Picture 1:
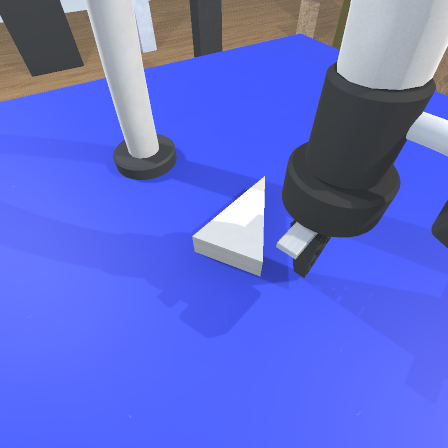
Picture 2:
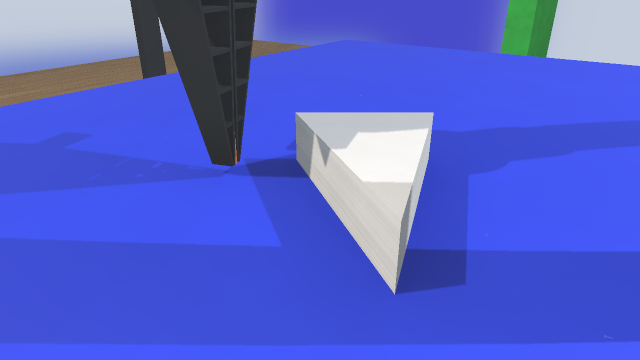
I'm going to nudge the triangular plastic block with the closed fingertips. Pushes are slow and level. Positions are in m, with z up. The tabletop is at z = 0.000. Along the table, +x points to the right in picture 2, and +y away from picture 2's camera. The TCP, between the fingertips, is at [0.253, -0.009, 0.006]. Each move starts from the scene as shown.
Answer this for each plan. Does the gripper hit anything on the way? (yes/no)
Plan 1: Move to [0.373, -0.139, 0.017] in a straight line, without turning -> yes
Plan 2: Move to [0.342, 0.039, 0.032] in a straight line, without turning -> yes
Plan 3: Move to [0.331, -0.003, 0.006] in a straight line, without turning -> yes
